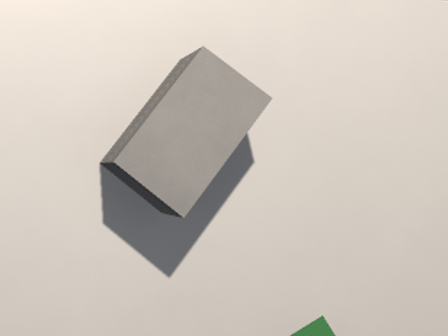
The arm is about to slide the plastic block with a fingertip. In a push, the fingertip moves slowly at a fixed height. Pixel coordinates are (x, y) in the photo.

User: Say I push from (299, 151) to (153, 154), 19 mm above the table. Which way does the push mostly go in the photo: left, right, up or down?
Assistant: left

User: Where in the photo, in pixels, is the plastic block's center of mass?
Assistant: (181, 132)

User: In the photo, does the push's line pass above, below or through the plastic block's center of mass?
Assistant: Below it

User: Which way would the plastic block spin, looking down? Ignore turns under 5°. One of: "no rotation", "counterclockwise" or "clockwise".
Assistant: clockwise
